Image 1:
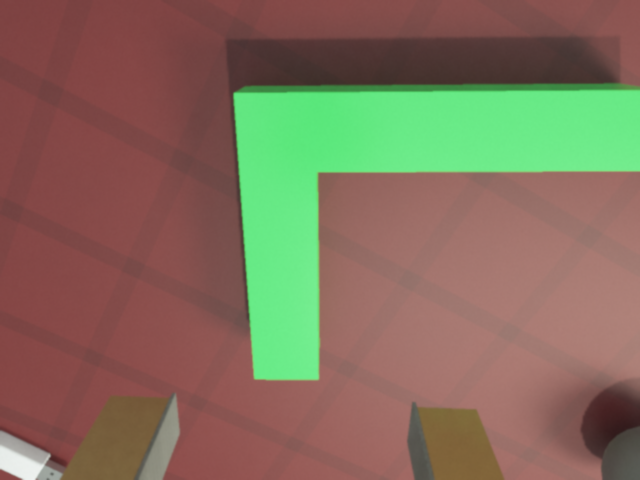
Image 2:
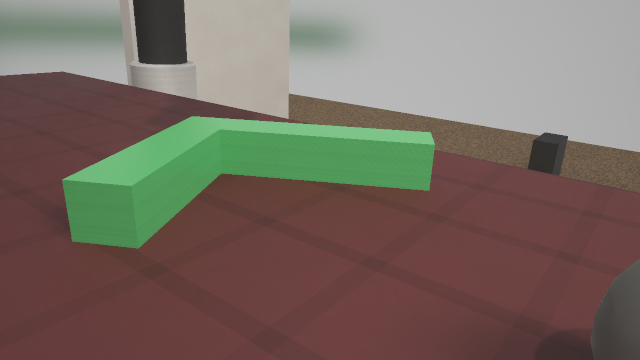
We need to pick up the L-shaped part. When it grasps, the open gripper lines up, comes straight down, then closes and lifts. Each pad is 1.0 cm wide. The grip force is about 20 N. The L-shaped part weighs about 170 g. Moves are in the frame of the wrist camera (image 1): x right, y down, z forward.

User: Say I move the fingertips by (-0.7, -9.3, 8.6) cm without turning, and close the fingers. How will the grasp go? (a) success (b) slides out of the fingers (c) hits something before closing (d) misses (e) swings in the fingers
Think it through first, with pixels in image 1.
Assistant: Open fingertips: (228, 77) and (348, 81)
Their height above the table: 1.7 cm
Way in: a finger hits the L-shaped part at (348, 97).
Answer: c

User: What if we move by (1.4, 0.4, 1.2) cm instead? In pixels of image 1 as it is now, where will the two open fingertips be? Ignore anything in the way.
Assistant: (259, 411) and (464, 419)

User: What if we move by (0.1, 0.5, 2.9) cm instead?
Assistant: (216, 390) and (392, 396)

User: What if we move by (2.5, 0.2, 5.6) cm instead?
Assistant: (312, 353) and (457, 358)

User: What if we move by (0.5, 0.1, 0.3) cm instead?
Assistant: (210, 411) and (434, 419)

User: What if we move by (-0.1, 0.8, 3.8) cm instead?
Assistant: (217, 391) and (380, 397)

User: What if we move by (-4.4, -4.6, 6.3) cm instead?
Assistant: (98, 199) and (236, 204)

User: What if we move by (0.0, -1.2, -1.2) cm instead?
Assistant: (157, 365) and (422, 375)
